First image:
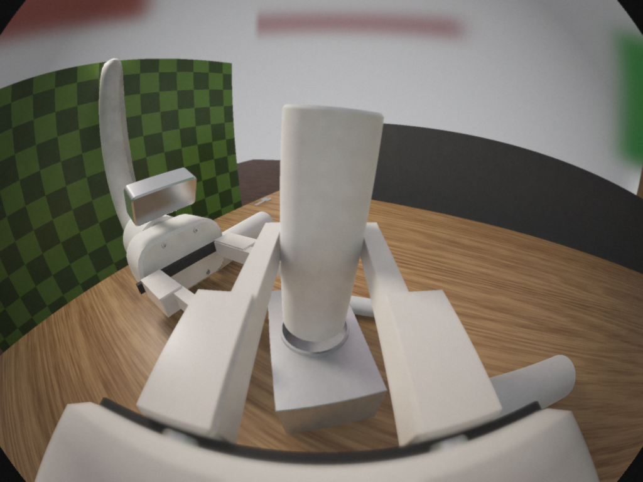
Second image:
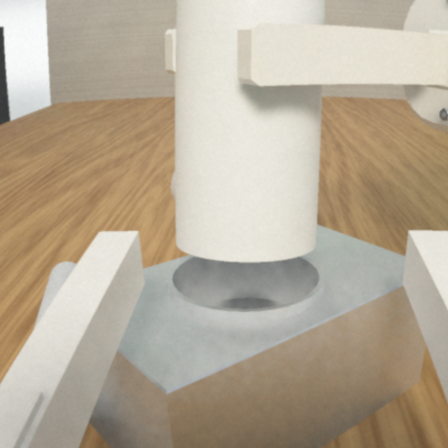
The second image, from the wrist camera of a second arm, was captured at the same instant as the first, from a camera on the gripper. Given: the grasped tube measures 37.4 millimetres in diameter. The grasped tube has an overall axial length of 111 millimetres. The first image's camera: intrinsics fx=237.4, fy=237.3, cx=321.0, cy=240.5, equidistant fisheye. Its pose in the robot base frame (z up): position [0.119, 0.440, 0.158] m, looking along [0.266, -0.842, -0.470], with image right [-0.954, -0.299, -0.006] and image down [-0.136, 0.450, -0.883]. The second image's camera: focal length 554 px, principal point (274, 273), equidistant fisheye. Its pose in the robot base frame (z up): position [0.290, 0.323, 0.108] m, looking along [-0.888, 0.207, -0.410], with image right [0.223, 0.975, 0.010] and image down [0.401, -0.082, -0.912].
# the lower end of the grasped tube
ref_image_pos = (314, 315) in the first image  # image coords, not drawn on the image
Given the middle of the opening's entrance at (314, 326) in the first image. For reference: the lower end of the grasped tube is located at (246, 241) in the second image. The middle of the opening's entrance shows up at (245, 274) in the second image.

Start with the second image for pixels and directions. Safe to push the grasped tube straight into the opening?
No. Tilt the grasped tube's top 6° towards the camera, pivoting on its tip. Then slide it straight in.
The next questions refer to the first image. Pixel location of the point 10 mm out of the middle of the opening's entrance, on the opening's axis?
(314, 315)
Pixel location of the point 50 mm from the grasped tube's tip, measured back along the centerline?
(320, 245)
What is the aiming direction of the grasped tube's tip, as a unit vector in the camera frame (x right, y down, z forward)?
[-0.08, 0.85, 0.53]
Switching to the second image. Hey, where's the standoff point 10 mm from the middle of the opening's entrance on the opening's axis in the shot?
(245, 240)
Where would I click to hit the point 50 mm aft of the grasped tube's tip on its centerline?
(249, 52)
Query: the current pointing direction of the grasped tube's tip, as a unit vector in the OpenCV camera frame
[-0.03, 0.95, 0.31]
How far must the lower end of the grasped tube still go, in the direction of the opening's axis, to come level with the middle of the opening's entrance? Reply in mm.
10 mm
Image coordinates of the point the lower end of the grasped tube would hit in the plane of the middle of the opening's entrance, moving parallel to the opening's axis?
(246, 274)
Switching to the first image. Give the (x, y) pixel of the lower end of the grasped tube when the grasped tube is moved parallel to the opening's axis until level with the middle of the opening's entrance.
(314, 326)
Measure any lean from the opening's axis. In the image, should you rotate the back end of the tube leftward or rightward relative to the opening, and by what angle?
Leftward, 5°
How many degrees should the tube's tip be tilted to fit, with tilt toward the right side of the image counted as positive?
5°
